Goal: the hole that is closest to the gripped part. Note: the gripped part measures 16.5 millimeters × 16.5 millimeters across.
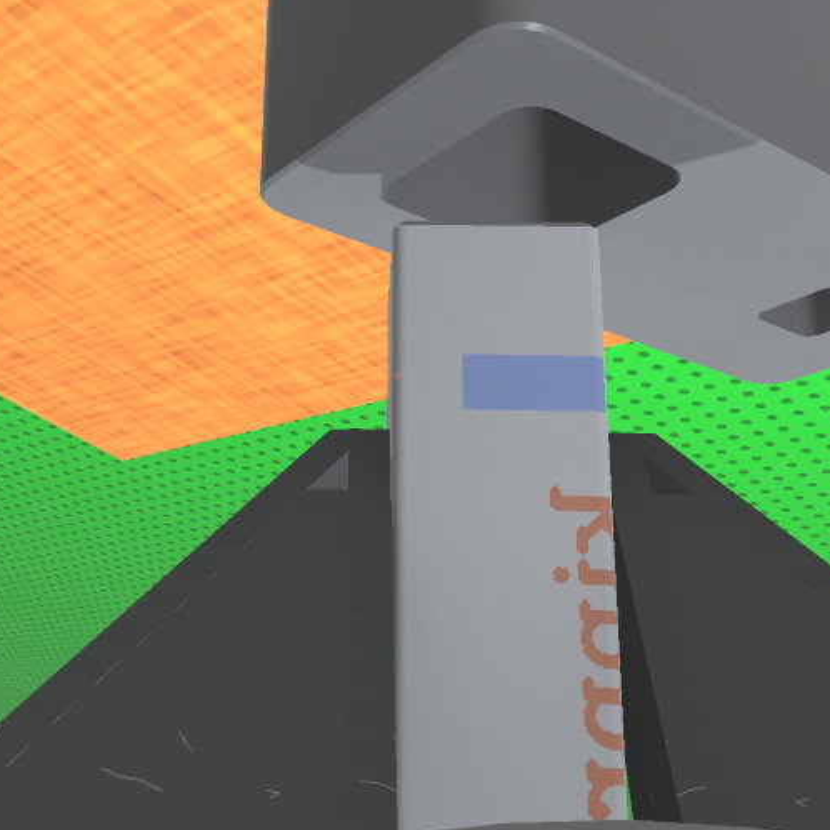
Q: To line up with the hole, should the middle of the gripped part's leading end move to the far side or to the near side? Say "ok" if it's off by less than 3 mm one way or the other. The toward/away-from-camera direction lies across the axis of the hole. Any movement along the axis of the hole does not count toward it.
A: far side

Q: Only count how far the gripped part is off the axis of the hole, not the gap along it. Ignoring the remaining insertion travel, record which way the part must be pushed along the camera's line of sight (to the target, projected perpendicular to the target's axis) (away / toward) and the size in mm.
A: Away, 4.8 mm
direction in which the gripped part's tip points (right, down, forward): [0.02, -0.95, 0.32]

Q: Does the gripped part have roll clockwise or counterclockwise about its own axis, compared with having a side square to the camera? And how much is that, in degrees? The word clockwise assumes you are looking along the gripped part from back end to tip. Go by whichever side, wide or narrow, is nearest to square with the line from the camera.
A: 6.2° clockwise

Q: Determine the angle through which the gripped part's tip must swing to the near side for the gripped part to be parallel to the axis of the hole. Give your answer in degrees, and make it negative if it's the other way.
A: 0.0
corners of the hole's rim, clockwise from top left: (368, 196), (527, 97), (695, 178), (530, 259)
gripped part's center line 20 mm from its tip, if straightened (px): (490, 486)
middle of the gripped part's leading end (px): (486, 263)
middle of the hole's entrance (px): (529, 187)
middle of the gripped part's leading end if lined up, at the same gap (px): (532, 285)
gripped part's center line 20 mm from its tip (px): (490, 486)

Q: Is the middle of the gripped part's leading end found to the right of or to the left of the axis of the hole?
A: left

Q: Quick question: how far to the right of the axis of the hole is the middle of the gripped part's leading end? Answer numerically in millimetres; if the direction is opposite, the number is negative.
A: -3.9
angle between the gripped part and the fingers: 28.3°
